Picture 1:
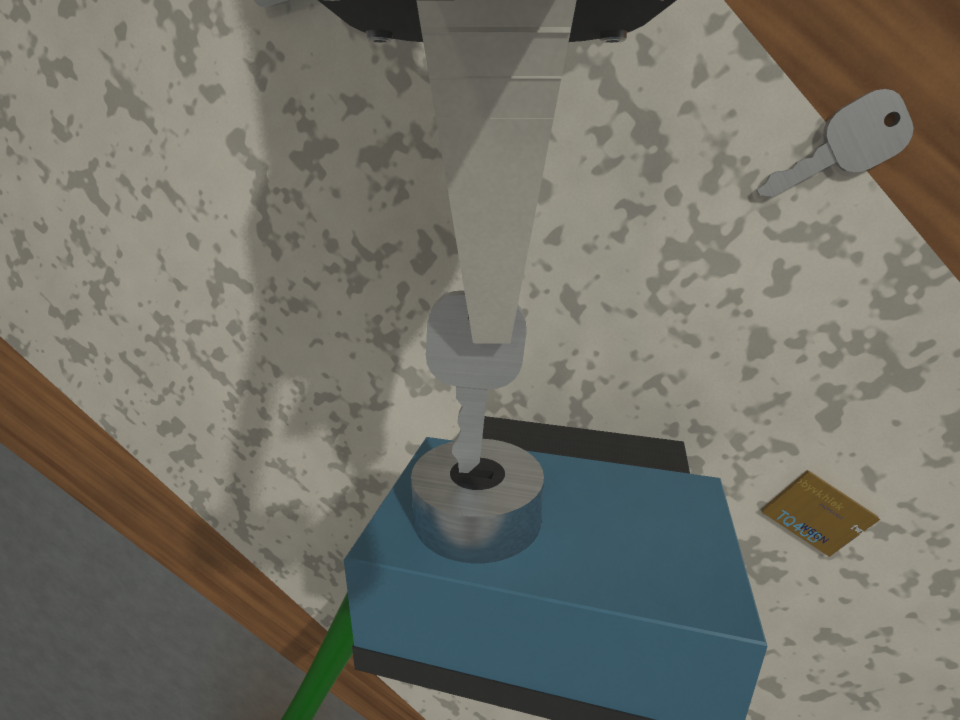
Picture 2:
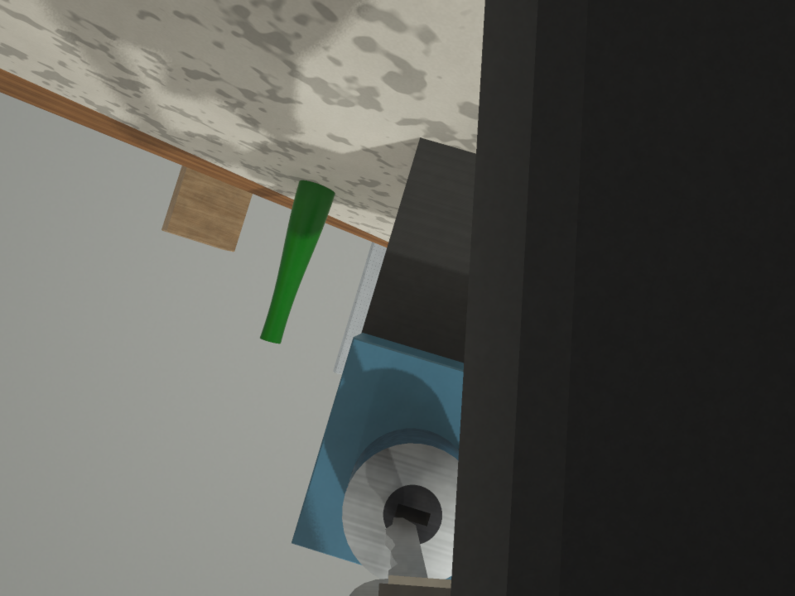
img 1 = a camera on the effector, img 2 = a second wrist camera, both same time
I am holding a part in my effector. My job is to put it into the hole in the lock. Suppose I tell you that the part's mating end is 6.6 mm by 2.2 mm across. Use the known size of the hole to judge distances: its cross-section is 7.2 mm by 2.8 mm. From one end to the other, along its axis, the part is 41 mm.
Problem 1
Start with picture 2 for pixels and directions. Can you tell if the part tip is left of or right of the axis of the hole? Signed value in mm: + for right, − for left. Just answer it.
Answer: -3.1

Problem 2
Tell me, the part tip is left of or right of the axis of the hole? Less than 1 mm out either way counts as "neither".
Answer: left
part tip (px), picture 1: (463, 469)
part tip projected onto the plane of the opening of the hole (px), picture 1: (463, 475)

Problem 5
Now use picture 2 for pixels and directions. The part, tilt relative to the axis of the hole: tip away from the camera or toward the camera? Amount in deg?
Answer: toward, 1°

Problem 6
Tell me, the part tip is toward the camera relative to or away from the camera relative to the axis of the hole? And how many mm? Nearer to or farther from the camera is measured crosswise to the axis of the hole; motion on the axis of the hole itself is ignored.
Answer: away, 0.9 mm
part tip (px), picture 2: (397, 522)
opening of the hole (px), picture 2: (412, 514)
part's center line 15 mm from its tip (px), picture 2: (404, 565)

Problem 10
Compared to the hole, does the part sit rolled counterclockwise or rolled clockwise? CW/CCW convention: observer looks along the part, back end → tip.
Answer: counterclockwise

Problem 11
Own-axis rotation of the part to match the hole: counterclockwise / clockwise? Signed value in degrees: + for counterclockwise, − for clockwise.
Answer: -13
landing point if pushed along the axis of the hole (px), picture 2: (398, 519)
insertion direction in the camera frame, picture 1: [0.00, 0.92, 0.39]
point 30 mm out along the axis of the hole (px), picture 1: (477, 351)
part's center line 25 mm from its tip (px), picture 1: (473, 369)
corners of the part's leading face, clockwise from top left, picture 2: (393, 517), (403, 517), (402, 528), (392, 528)

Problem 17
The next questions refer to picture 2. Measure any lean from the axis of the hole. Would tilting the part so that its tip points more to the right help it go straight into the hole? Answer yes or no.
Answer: yes

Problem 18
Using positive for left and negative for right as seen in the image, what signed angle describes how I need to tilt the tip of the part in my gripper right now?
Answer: -5°
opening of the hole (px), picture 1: (477, 473)
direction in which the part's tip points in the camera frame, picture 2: [-0.07, 0.02, 1.00]
